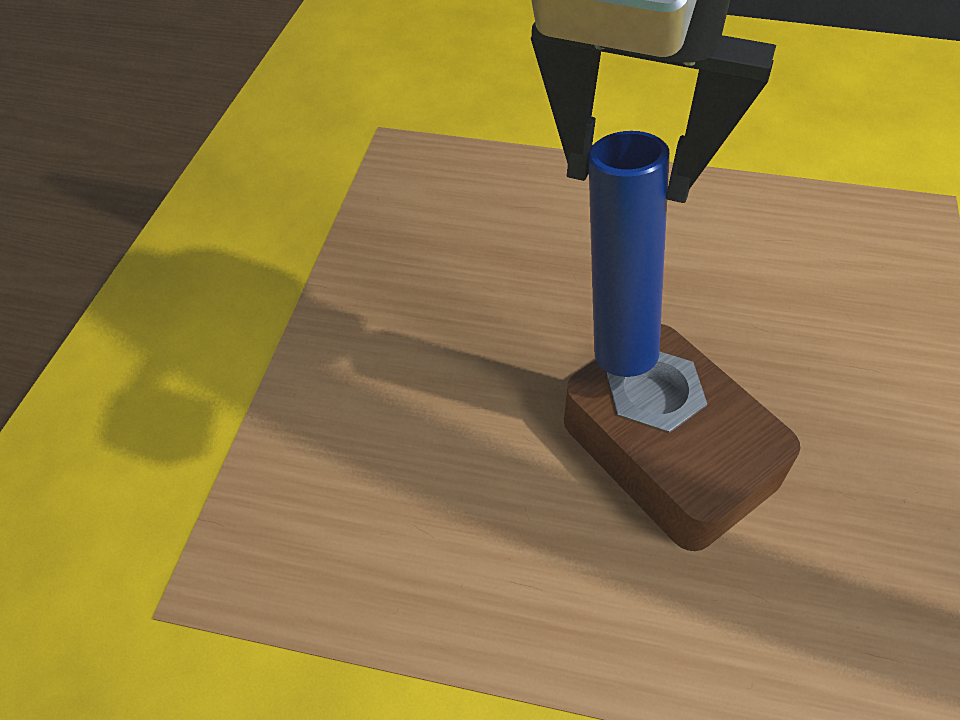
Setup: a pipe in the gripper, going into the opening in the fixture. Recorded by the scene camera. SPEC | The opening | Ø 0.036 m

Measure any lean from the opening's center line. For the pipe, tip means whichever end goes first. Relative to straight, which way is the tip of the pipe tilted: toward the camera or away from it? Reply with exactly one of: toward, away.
toward
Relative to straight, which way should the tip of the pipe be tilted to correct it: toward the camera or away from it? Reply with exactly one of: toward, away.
away
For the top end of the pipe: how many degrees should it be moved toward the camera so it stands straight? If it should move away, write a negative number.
+5°
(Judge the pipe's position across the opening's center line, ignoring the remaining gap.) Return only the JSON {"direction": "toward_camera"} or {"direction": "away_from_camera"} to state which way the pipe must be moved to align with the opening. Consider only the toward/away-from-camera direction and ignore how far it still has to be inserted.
{"direction": "toward_camera"}
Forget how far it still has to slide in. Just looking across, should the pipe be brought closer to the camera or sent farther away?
closer
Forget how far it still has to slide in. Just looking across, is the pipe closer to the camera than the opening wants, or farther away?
farther away
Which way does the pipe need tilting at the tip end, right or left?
Left
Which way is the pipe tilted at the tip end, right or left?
Right
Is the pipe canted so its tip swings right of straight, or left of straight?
Right
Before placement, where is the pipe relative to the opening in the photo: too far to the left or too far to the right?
It's too far to the left.
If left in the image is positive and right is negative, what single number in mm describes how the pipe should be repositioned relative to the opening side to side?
-19.8 mm
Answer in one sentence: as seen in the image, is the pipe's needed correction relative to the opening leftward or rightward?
Its needed correction is rightward.
